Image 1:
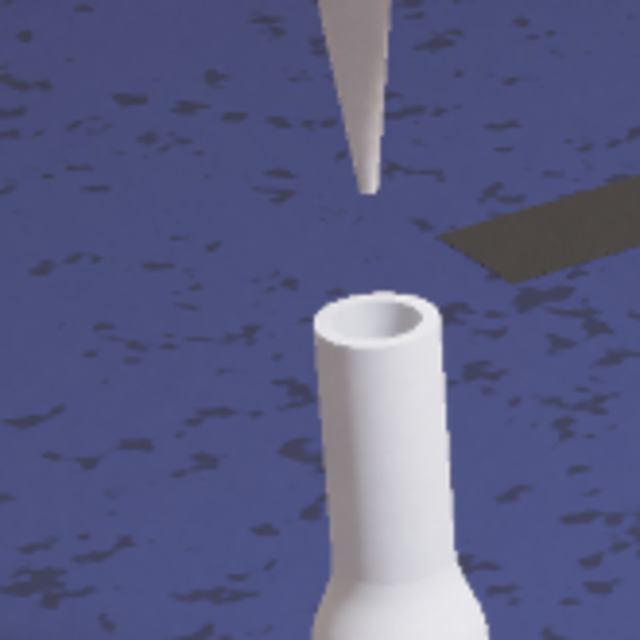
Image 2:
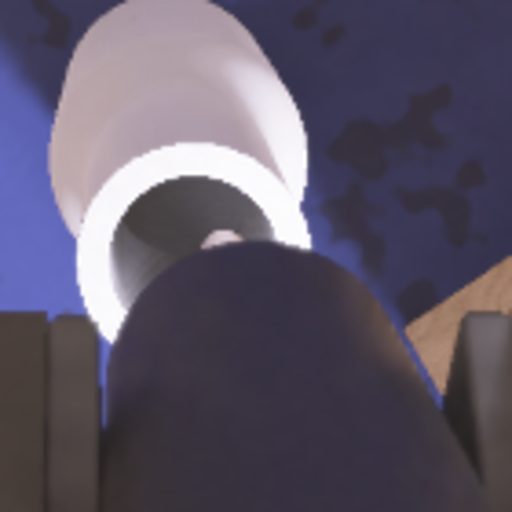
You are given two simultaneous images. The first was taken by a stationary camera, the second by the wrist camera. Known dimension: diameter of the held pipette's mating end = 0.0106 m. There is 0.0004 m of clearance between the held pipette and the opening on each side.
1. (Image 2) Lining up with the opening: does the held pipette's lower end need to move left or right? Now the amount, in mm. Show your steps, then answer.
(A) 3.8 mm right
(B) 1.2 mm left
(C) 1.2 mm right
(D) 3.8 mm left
Tip at (222, 247), opening at (194, 260)
Gap along the axis ≈ 15.1 mm
Pushed straight in, it lands at (212, 203)
Its miss has a component of 17.9 px right
Scale that way ≈ 15.28 px/mm
Offset = 17.9 / 15.28 = 1.2 mm
Final answer: B
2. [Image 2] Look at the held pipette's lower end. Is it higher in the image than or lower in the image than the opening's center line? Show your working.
Tip at (222, 247), opening at (194, 260)
Gap along the axis ≈ 15.1 mm
Pushed straight in, it lands at (212, 203)
Its miss has a component of 57.5 px up in the image
Scale that way ≈ 15.3 px/mm
Offset = 57.5 / 15.3 = 3.8 mm
Final answer: higher
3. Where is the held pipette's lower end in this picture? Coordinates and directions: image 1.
(368, 191)
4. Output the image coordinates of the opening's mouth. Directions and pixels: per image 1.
(376, 320)
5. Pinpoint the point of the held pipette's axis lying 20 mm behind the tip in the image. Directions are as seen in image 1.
(356, 33)
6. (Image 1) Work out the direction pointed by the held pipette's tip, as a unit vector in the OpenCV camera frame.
[0.03, 0.83, 0.55]
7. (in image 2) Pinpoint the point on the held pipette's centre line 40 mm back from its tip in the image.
(268, 443)
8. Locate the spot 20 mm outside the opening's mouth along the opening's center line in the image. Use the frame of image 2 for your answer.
(205, 331)
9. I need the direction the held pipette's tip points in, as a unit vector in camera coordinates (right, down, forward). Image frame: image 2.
[0.02, 0.01, 1.00]
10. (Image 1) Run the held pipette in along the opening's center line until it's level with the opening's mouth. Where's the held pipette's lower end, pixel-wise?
(376, 306)
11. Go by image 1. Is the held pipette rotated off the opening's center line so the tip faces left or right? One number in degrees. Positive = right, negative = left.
0
